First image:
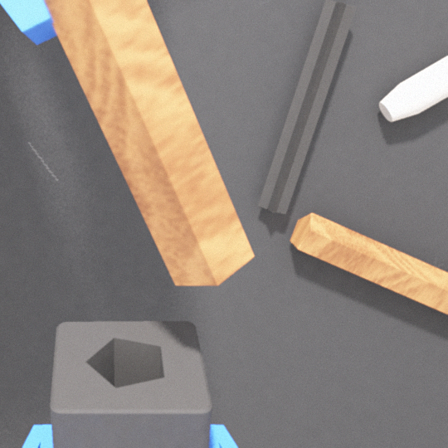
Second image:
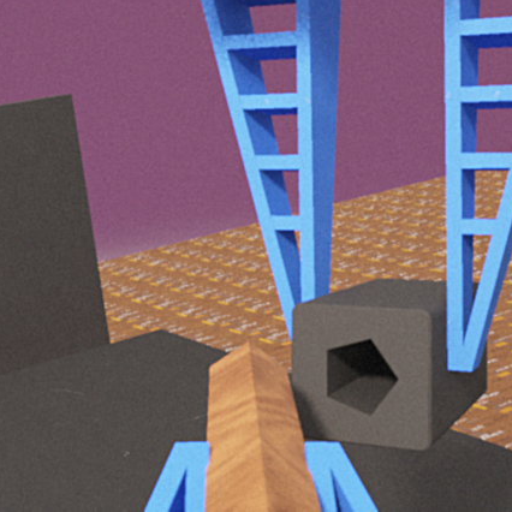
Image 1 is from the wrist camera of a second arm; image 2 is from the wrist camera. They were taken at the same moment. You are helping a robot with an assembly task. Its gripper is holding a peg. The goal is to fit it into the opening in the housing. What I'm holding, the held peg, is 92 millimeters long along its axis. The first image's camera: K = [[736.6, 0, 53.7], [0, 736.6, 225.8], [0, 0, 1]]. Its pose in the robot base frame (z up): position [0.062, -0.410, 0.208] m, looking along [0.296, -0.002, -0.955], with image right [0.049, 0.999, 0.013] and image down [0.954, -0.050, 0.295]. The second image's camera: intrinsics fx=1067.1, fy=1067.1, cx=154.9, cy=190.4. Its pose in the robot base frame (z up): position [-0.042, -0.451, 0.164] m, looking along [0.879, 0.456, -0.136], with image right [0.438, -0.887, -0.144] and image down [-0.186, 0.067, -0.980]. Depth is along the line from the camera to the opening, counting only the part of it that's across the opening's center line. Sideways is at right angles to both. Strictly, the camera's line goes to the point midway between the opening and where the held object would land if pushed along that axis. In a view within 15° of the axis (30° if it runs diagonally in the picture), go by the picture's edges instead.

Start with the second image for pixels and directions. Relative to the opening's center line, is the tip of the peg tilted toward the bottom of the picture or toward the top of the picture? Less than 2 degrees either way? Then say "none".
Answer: Up
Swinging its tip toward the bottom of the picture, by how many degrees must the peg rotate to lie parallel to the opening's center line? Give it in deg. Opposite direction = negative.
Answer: 15
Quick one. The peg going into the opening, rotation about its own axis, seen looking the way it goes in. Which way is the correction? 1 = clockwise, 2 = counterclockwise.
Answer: 1
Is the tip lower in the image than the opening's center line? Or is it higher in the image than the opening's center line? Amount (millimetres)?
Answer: Higher, 7.0 mm
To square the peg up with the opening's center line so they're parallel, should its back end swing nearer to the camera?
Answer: No
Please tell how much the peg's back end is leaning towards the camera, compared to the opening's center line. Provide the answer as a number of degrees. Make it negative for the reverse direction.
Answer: 19
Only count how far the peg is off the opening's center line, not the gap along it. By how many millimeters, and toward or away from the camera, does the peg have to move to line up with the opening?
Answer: 9.5 mm toward the camera.
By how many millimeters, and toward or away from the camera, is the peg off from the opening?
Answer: 9.5 mm away from the camera.
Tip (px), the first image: [213, 266]
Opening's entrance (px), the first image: [128, 361]
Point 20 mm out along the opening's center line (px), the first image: [128, 246]
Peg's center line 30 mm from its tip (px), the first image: [125, 69]
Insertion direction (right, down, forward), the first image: [0.05, 0.89, 0.46]
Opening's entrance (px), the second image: [358, 376]
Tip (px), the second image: [247, 379]
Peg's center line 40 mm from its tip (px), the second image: [256, 472]
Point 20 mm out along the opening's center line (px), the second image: [317, 399]
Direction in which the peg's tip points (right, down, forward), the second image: [0.06, -0.08, 0.99]
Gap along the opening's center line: 17.4 mm
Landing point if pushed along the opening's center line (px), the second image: [288, 361]
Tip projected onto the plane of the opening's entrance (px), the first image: [207, 367]
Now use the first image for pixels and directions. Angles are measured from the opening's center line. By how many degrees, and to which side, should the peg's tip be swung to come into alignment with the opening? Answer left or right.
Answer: 24 degrees, left
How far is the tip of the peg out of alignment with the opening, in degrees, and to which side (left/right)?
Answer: 24 degrees, right
